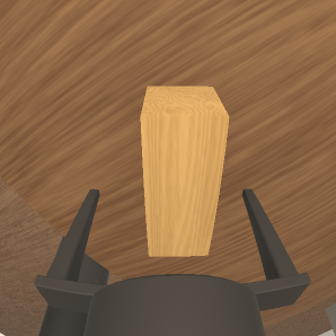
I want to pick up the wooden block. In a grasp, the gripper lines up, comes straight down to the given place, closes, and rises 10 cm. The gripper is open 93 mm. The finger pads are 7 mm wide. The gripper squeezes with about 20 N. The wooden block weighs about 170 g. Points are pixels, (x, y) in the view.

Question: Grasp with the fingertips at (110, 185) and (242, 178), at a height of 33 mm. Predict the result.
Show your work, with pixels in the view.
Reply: Way in: clear.
The fingers overlap it by 19 mm from their tips.
Width at the pads: 45 mm
Once gripped, the pads press on it head-on.
Weight: about 170 g
Center of mass: (179, 177), 0 mm horizontally from the middle of where it's gripped
The pads can hold that.
Answer: It's held firmly, and lifts cleanly.
